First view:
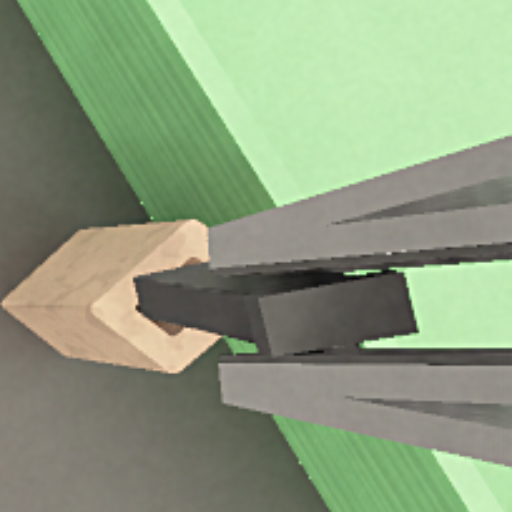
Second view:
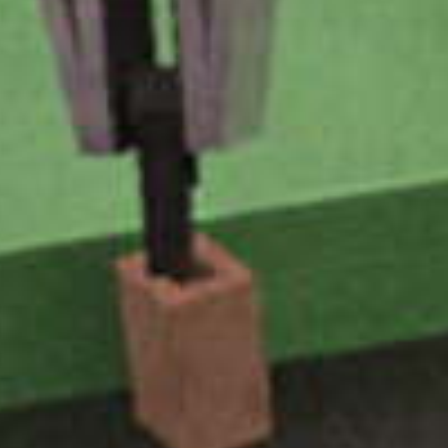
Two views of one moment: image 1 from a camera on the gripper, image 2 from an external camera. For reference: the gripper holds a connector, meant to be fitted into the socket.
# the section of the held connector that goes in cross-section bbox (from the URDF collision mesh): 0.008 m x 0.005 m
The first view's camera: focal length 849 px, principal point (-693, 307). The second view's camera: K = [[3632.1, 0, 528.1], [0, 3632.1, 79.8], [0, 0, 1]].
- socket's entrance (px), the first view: (183, 296)
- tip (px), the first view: (180, 288)
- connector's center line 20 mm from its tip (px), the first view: (307, 310)
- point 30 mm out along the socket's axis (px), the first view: (444, 305)
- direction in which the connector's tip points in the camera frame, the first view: [0.36, -0.12, 0.92]
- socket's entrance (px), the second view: (184, 269)
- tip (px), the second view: (171, 260)
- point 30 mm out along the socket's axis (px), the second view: (154, 35)
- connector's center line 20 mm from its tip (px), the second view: (159, 114)
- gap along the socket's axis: 2 mm
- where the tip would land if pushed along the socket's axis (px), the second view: (173, 274)
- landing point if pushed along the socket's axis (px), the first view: (169, 288)

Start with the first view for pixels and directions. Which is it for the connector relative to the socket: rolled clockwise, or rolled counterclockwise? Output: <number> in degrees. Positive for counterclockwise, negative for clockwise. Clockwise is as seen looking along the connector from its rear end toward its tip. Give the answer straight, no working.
-33.5

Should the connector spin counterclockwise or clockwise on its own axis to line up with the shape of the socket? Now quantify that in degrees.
counterclockwise, 33.5°

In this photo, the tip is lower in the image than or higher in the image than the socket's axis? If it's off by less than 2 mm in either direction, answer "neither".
neither

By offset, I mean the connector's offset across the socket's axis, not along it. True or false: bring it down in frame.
True

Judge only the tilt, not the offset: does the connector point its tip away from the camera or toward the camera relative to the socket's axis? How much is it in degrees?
away, 5.1°

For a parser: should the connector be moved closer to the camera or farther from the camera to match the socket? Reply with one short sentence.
It should be moved farther from the camera.

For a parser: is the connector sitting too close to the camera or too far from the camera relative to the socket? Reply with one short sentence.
It is too close to the camera.

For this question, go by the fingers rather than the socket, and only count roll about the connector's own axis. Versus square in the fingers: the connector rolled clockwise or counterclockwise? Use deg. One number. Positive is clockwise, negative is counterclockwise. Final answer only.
-10.6

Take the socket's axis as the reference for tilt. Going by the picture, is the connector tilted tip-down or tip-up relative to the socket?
tip-up

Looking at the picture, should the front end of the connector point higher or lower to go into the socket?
lower
